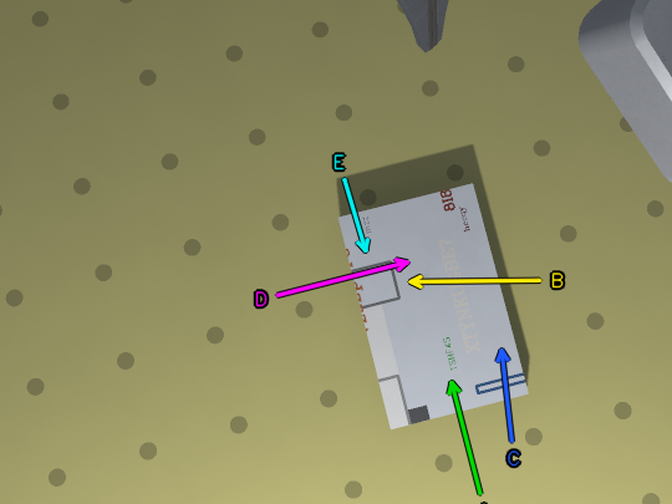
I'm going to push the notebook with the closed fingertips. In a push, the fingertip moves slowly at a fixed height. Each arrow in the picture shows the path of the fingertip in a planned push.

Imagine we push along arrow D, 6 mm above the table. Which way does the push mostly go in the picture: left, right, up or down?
right

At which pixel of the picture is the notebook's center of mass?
(432, 305)

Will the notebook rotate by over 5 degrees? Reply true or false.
true
